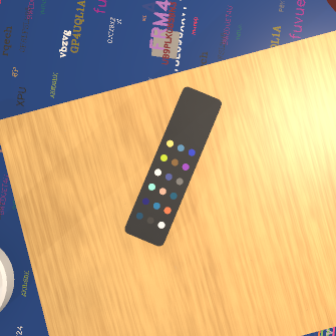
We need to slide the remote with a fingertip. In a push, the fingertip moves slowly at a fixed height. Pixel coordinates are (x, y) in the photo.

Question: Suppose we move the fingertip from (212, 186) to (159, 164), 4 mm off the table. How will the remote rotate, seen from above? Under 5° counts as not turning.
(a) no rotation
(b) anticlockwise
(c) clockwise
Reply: c
